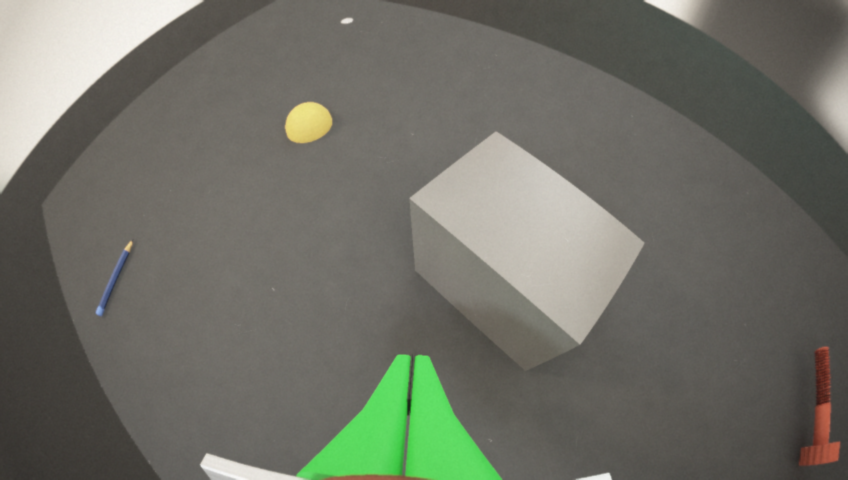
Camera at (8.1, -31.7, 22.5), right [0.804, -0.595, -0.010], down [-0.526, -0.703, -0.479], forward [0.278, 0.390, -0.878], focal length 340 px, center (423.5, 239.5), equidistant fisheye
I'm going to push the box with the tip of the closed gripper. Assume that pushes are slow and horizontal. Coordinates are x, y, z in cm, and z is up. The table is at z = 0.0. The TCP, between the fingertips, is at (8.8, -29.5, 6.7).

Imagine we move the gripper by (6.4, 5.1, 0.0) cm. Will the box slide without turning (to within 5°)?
No.
